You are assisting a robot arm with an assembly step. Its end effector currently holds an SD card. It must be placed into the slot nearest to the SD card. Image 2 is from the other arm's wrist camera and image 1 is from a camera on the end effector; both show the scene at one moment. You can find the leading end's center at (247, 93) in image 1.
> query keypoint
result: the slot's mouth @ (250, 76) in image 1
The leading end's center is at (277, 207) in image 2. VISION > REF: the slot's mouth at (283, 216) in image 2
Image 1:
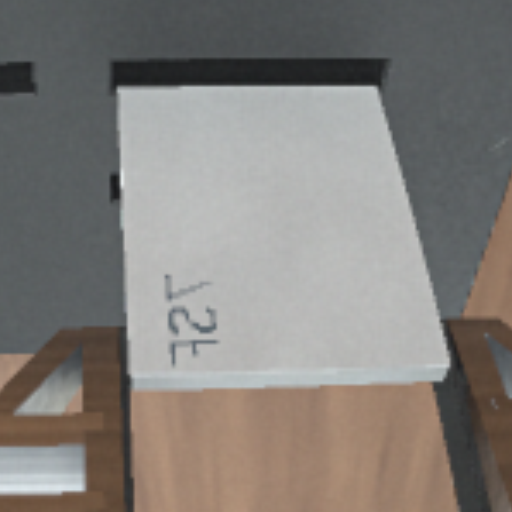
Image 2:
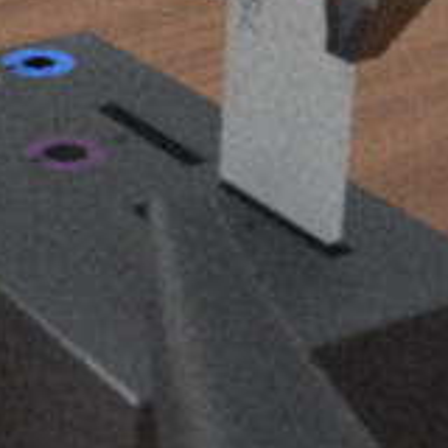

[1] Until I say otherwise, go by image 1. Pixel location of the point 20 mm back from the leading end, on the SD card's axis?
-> (274, 256)

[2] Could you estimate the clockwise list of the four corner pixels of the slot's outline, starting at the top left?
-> (111, 62), (387, 61), (381, 91), (111, 93)

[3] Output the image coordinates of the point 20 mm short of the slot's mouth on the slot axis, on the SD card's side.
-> (277, 236)

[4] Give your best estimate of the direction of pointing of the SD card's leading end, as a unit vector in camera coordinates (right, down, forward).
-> [0.00, -0.76, 0.64]

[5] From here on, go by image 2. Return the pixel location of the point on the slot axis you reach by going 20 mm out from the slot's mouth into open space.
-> (293, 78)

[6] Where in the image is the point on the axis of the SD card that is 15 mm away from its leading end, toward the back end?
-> (284, 104)

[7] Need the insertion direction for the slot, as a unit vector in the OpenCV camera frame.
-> [0.00, 0.89, 0.46]

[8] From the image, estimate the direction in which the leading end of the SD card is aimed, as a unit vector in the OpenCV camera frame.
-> [0.00, 0.89, 0.46]

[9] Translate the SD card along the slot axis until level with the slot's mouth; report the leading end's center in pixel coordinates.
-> (277, 216)

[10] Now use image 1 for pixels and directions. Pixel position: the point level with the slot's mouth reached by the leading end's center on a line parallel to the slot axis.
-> (246, 83)

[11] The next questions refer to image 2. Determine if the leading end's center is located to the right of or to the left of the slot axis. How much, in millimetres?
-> 0.9 mm left

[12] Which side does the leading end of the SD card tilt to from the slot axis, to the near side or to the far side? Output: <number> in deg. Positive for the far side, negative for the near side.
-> 0
